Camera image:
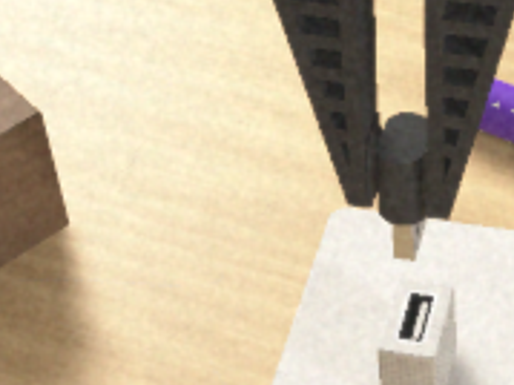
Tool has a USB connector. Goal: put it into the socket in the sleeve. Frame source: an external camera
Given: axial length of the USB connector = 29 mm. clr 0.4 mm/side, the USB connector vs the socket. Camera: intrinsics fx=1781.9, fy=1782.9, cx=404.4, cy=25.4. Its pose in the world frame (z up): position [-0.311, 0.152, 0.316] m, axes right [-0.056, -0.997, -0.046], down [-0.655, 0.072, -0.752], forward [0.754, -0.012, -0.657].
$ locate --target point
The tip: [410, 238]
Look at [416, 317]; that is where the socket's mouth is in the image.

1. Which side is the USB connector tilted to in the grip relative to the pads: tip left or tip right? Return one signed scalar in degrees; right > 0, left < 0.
+2
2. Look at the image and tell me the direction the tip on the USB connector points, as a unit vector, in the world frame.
[0.00, 0.00, -1.00]
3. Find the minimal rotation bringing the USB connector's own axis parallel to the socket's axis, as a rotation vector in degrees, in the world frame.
[0, 0, 0]
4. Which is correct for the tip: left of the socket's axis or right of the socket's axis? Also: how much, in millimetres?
left, 0.1 mm
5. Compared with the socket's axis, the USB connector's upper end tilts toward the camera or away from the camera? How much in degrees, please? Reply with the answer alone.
0°
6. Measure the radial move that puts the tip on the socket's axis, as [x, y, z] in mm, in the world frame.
[0.0, -0.1, 0.0]
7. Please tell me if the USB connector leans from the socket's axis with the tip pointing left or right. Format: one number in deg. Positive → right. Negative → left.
0
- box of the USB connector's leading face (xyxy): [393, 215, 427, 262]
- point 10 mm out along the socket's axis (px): [414, 286]
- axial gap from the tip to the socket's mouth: 24.8 mm
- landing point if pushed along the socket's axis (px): [415, 317]
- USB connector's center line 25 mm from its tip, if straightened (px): [405, 152]
